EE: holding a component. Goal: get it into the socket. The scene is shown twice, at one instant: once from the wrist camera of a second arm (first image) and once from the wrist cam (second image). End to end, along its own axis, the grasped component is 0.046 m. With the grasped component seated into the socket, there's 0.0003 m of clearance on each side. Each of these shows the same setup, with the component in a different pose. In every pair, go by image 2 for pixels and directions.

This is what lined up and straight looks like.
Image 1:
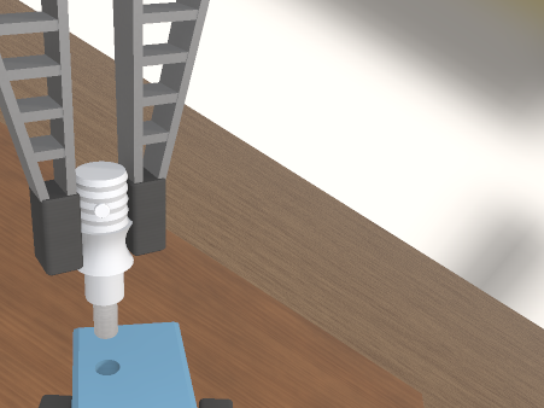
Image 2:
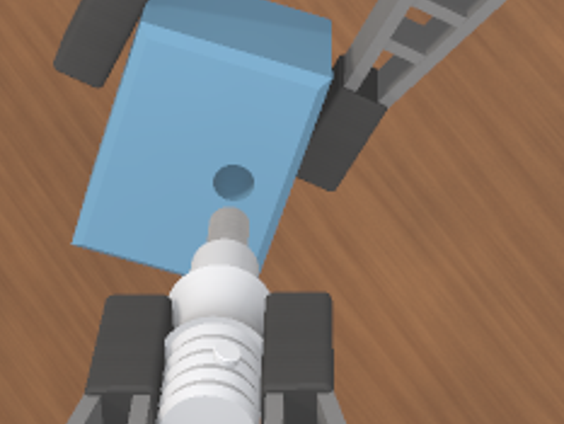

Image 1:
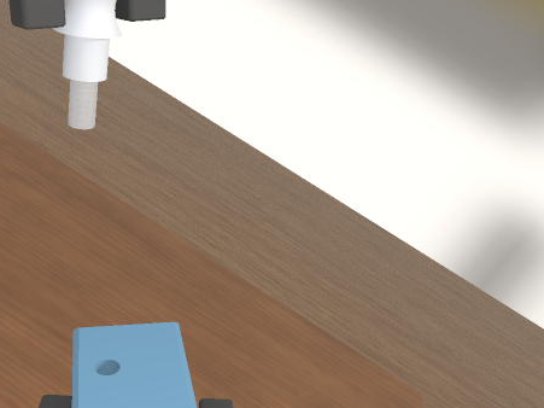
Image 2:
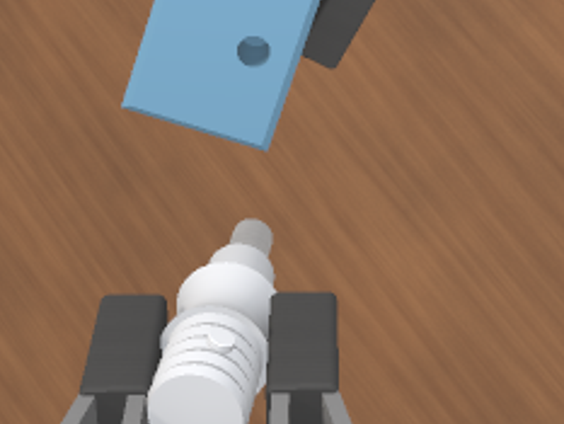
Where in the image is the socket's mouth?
[253, 51]
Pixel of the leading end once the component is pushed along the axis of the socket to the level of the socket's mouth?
[268, 68]
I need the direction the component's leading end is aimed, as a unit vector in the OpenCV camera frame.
[0.13, -0.24, 0.96]

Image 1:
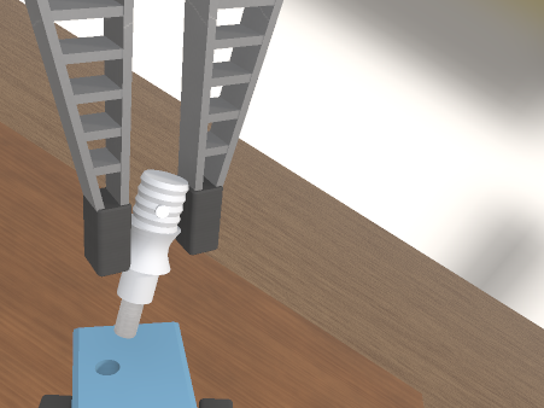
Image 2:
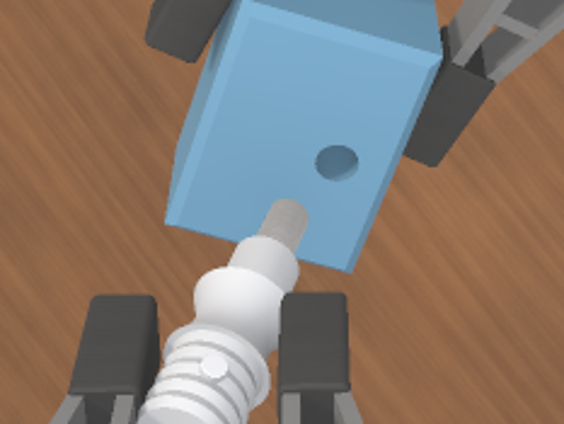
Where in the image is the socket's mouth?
[337, 163]
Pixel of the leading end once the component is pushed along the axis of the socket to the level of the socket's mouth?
[290, 191]
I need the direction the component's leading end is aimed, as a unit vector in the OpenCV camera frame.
[0.30, -0.42, 0.86]
